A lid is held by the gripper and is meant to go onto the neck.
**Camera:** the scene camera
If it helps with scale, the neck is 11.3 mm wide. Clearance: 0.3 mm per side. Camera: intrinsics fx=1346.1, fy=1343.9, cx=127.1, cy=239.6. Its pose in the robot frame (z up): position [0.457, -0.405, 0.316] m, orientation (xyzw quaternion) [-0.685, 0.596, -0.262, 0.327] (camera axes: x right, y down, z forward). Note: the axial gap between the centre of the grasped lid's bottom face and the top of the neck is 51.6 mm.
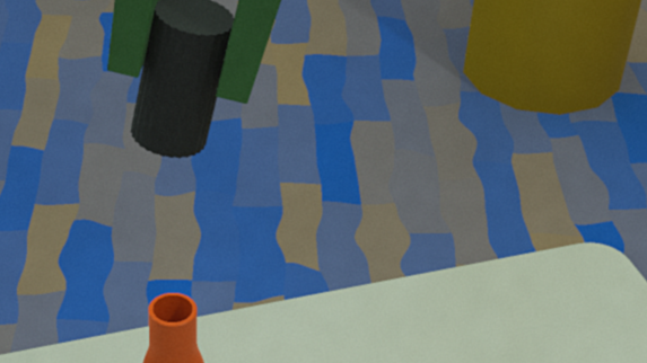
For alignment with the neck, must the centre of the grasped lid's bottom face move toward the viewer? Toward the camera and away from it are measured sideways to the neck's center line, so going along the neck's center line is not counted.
no

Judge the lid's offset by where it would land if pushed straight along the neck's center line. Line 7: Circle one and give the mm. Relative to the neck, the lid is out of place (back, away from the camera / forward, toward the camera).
Forward, toward the camera, 3.3 mm

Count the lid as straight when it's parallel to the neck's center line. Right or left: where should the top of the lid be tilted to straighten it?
left

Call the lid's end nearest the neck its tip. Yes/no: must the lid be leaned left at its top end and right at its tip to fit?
yes

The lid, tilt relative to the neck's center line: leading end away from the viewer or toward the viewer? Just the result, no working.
toward

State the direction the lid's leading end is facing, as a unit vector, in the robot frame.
[-0.07, 0.18, -0.98]

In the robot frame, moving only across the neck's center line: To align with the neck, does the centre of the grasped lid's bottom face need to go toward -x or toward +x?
+x

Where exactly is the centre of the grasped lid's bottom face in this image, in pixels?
(168, 135)

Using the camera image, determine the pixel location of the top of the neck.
(172, 308)

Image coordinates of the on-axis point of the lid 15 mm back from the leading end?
(182, 73)

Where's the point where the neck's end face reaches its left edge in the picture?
(148, 309)

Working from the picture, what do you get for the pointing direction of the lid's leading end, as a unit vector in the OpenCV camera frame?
[-0.16, 0.78, 0.61]

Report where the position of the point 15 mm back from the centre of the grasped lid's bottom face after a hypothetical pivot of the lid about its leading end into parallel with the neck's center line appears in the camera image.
(167, 74)

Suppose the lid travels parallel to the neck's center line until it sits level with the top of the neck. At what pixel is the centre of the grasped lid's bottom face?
(170, 318)
